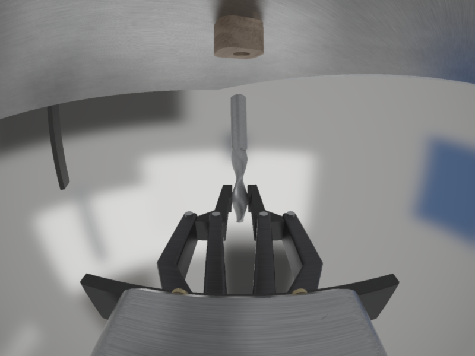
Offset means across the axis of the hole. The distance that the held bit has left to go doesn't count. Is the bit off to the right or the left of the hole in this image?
The left
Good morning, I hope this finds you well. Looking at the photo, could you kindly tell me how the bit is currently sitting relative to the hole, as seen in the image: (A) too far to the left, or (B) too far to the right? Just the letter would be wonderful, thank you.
A
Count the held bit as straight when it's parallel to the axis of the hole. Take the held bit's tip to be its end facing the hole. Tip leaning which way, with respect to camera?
Away from the camera.
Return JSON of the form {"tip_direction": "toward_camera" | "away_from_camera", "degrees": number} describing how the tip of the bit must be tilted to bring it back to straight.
{"tip_direction": "toward_camera", "degrees": 19}
